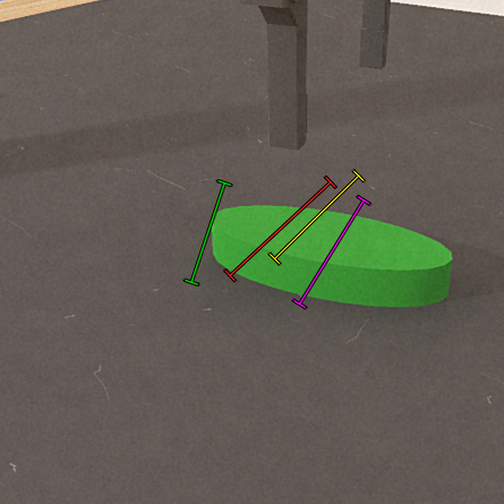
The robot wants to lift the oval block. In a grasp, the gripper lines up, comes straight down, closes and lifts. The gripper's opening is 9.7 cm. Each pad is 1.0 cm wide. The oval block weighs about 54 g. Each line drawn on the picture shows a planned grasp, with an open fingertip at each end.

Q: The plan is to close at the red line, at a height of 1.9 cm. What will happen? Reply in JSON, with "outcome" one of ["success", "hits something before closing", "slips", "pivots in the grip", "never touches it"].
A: {"outcome": "never touches it"}
